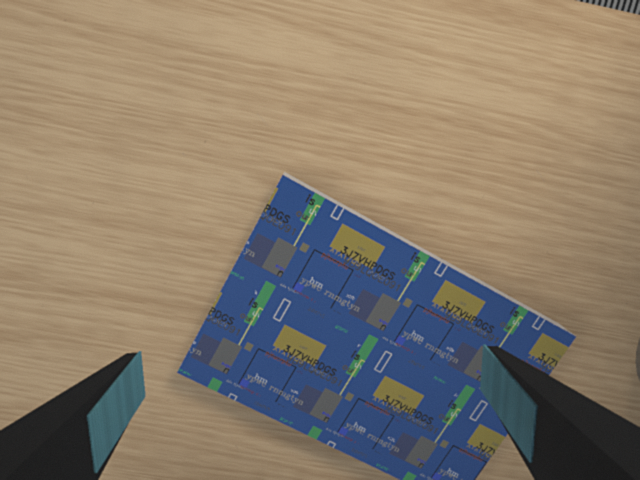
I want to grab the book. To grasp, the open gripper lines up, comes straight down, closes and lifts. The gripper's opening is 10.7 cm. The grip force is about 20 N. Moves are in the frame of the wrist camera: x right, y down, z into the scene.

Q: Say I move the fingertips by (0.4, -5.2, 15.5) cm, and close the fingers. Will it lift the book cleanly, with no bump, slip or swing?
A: No.

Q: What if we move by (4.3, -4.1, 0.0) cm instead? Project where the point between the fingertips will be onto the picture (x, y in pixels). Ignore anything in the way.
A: (449, 240)

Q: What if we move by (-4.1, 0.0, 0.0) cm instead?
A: (184, 370)

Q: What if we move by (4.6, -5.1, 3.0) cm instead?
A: (436, 215)

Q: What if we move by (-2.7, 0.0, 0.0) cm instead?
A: (228, 370)
